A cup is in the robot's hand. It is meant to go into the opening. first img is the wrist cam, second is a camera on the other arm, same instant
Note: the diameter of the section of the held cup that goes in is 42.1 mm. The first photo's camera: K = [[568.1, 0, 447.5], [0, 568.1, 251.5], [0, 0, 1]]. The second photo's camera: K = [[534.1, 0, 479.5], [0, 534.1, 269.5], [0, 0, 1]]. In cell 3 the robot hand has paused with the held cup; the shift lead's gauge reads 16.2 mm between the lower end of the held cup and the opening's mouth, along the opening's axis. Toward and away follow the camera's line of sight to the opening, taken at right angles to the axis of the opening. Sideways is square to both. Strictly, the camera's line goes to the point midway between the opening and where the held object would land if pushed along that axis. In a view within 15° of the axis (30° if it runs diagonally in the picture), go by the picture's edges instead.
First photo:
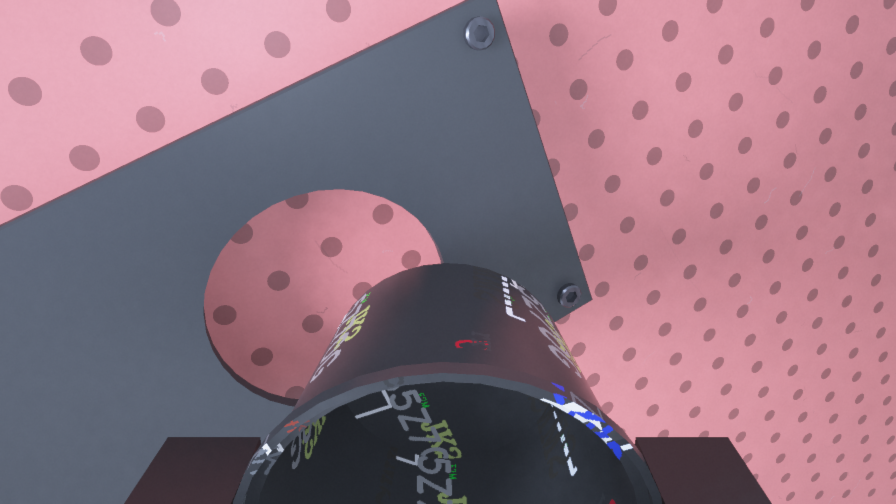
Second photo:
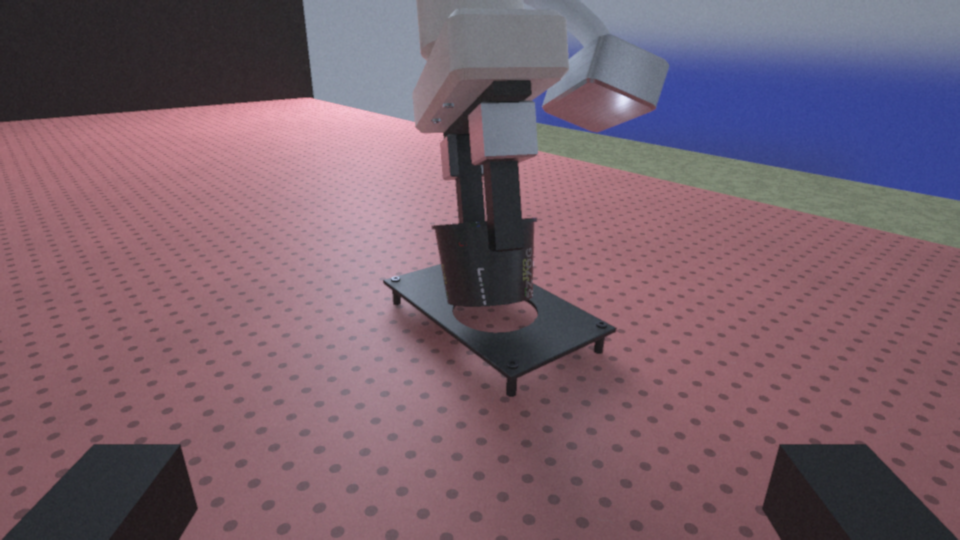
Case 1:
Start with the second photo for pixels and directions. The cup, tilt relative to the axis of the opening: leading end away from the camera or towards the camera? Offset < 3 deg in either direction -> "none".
towards
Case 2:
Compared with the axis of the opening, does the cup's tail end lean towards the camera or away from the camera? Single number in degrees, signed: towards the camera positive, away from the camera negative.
-19.3
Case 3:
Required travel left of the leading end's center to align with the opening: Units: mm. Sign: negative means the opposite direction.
-2.7
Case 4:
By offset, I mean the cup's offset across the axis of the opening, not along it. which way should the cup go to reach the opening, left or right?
right
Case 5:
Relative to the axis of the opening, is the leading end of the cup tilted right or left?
right
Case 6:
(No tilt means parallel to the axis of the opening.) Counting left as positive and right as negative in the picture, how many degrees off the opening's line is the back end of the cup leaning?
5.7°
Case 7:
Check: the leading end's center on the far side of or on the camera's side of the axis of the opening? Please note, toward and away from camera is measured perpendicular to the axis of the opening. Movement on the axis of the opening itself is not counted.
camera's side
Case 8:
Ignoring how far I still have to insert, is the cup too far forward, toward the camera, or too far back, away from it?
It's too far forward.
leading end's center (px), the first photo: [447, 368]
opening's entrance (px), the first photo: [334, 306]
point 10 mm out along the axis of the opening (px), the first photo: [344, 331]
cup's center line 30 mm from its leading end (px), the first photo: [447, 498]
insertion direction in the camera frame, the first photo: [-0.34, -0.36, 0.87]
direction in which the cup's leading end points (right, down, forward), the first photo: [0.00, -0.39, 0.92]
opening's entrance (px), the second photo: [495, 309]
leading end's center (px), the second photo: [490, 299]
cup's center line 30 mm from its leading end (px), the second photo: [485, 238]
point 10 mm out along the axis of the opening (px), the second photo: [495, 293]
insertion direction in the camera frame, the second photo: [-0.01, 0.91, 0.42]
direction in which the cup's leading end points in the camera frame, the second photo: [0.08, 0.99, 0.09]
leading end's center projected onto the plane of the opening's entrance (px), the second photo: [489, 327]
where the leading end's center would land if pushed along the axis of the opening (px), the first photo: [420, 326]
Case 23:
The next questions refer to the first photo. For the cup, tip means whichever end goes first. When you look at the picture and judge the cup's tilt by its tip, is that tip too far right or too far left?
The tip is too far right.
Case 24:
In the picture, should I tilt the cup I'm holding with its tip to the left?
Yes
